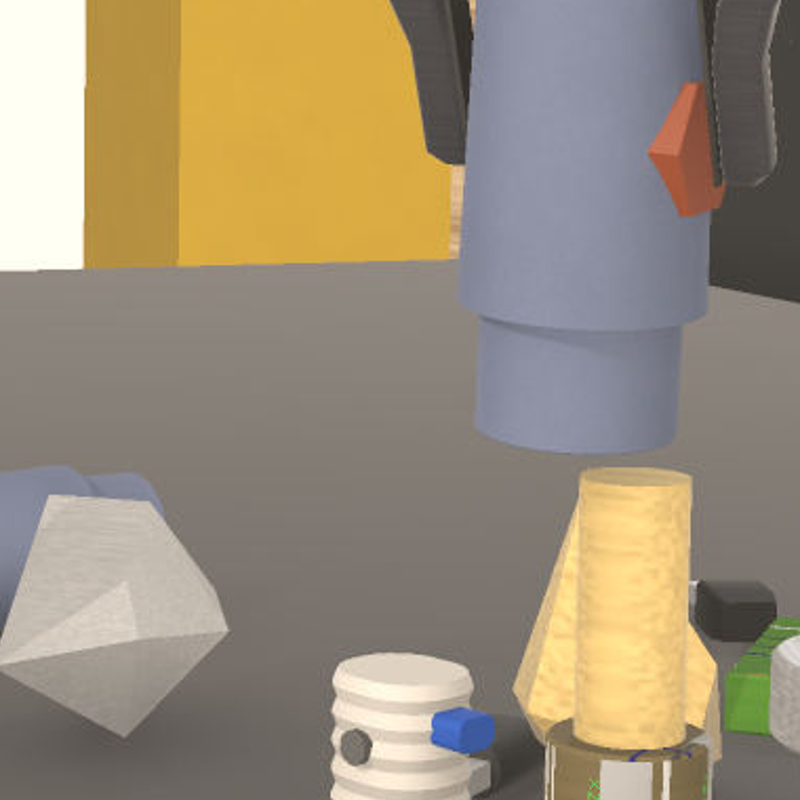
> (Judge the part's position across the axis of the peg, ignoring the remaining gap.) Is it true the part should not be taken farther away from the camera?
No

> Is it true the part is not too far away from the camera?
Yes

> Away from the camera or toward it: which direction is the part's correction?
Away from the camera.

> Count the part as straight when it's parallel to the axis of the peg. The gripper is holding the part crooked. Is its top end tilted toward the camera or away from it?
toward

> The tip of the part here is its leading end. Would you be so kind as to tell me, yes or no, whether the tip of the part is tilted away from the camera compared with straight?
Yes

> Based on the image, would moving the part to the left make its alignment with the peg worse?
Yes

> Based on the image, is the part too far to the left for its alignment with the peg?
Yes

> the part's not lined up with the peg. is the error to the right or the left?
to the left
